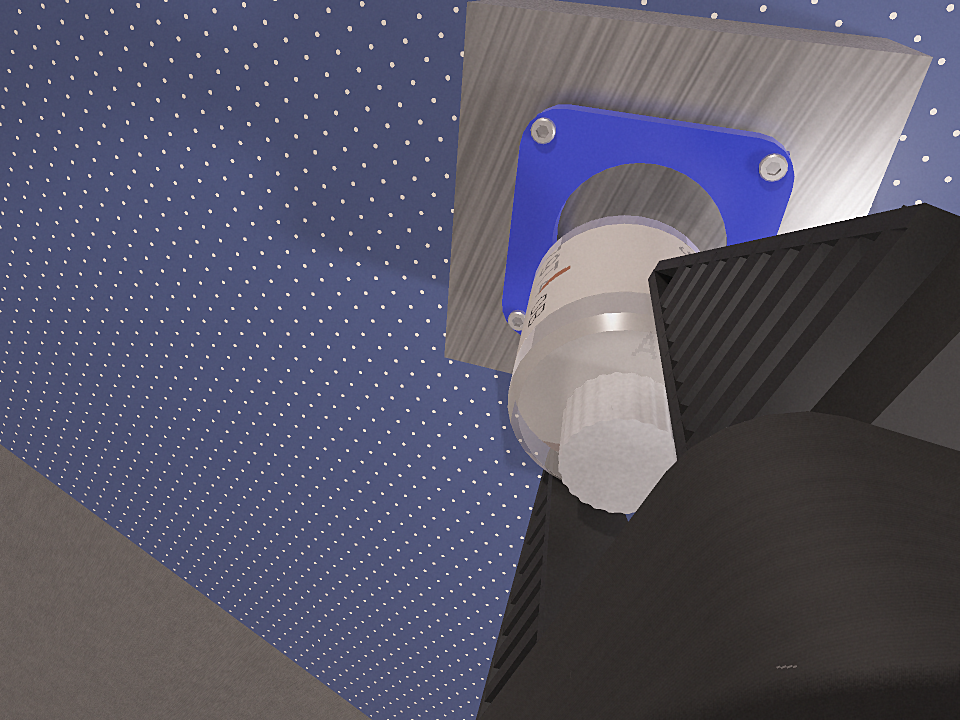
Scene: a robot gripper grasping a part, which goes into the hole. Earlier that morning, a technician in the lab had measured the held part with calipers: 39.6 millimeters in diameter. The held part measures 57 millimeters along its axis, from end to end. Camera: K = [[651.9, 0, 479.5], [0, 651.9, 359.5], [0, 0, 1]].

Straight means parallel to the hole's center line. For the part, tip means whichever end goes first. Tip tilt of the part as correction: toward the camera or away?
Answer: As correction, the tip should be tilted 2° away from the camera.
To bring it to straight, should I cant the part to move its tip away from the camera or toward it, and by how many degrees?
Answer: Tip away from the camera, 2°
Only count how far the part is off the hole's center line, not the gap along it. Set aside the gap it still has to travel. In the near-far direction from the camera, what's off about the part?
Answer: It's too far from the camera.
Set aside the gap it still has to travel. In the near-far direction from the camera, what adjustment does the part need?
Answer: Move it nearer the camera.
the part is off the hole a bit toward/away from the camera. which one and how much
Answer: away, 3.2 mm
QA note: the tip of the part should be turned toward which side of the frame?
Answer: Right
